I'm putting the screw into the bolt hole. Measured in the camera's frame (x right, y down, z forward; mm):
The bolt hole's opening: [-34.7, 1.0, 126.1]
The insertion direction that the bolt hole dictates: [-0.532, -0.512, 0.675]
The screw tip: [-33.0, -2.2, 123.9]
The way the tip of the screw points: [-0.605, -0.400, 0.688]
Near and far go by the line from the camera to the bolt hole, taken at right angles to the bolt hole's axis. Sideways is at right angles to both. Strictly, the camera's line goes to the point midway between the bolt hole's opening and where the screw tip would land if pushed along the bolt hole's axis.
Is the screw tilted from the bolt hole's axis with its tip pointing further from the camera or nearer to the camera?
further

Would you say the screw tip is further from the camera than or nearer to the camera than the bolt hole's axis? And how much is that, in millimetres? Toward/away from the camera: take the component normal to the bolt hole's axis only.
nearer, 3.2 mm

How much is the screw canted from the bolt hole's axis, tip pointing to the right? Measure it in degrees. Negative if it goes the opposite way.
-7

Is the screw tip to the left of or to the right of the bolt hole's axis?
right
